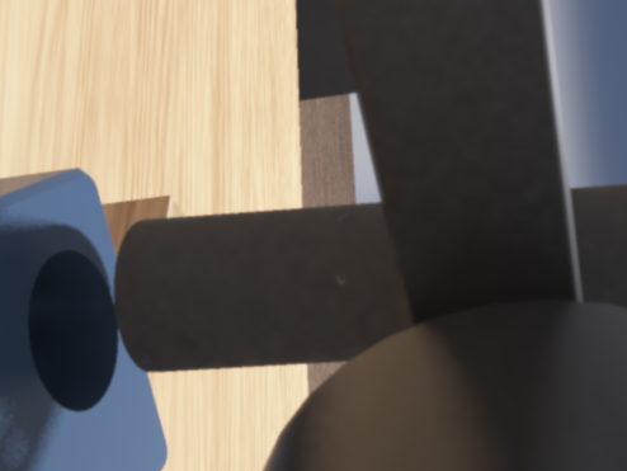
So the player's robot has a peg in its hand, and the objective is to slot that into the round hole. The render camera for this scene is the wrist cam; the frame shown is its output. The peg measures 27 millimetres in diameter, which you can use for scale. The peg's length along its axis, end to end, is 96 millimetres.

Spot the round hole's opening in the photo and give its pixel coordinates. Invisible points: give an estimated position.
(77, 330)
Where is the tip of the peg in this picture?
(151, 295)
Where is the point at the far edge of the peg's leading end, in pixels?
(182, 293)
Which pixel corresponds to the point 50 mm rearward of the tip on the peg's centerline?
(434, 277)
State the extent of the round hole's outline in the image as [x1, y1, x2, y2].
[28, 250, 118, 411]
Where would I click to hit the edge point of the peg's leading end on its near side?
(113, 299)
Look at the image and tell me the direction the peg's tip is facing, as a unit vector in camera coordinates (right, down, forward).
[-0.99, 0.07, 0.08]
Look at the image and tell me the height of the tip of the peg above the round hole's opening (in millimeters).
12.1 mm
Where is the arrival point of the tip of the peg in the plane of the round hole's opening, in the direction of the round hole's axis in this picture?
(86, 303)
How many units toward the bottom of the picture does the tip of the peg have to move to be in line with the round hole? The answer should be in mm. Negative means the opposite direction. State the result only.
4.4
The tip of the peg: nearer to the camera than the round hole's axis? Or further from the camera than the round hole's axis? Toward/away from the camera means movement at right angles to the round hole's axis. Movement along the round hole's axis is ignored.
further
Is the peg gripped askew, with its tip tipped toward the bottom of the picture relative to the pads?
no
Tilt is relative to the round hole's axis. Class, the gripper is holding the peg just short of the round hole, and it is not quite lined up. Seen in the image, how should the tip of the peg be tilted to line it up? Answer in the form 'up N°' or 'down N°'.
down 3°
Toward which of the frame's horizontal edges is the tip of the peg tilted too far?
Toward the top edge
